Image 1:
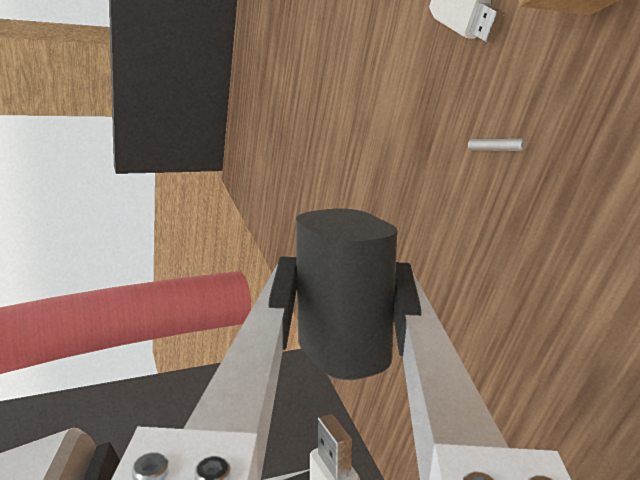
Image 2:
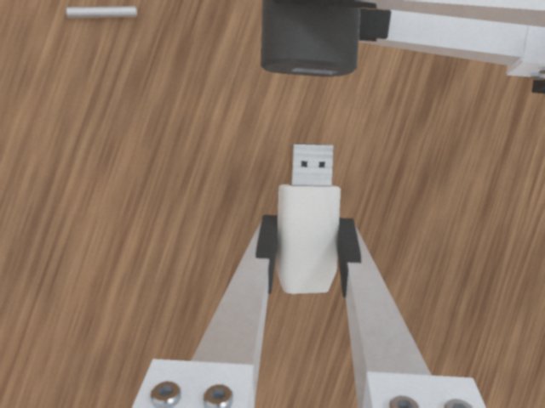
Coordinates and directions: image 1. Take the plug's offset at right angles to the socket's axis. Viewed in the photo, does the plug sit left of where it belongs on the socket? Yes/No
Yes
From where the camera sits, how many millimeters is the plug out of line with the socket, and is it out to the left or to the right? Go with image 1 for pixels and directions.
3.6 mm, to the left
